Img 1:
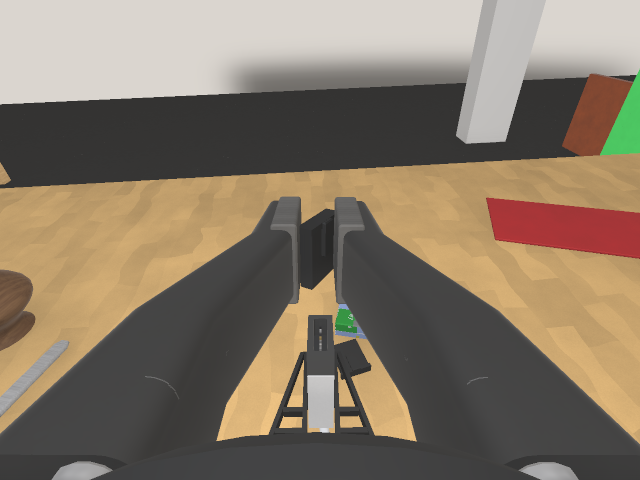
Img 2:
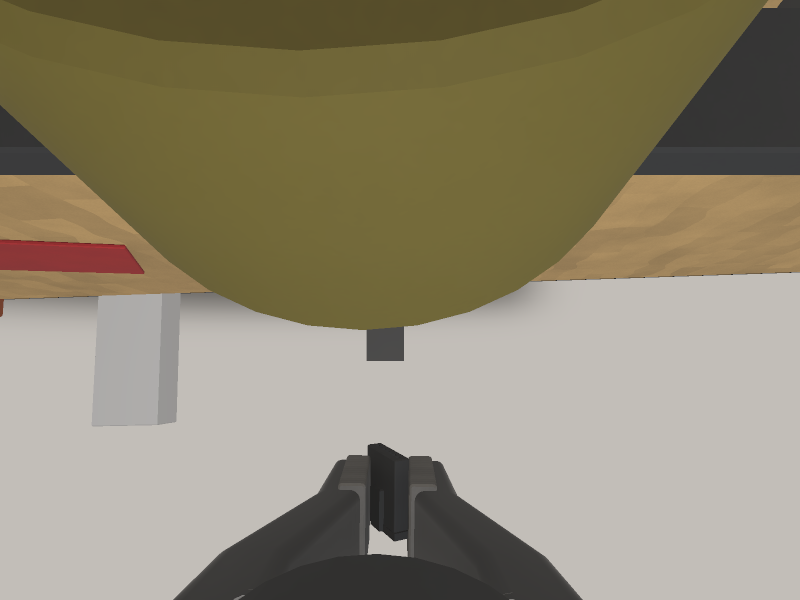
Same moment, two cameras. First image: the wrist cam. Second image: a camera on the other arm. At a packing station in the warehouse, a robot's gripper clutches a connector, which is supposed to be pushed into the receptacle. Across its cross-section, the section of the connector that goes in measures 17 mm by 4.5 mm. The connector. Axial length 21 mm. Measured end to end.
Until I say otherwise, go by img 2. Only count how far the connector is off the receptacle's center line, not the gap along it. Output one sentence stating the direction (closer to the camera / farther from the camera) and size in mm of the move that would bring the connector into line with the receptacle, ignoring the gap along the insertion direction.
Move it 2 mm farther from the camera.
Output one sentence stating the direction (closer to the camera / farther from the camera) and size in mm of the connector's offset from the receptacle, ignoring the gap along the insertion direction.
The connector is 2 mm closer to the camera.
